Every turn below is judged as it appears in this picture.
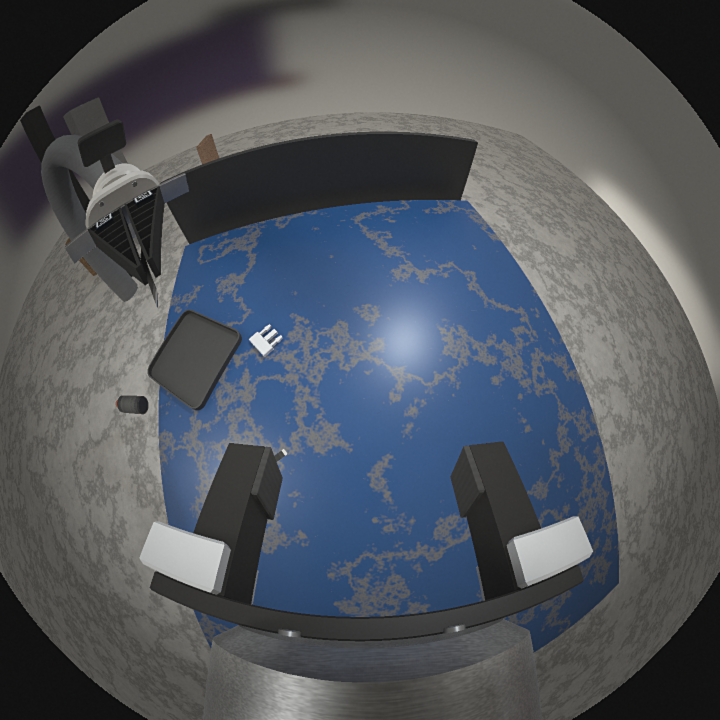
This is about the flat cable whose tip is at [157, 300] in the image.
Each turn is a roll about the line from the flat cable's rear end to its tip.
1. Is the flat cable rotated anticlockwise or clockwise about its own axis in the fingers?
Clockwise

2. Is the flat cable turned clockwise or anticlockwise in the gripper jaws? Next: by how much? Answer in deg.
Clockwise, 29°
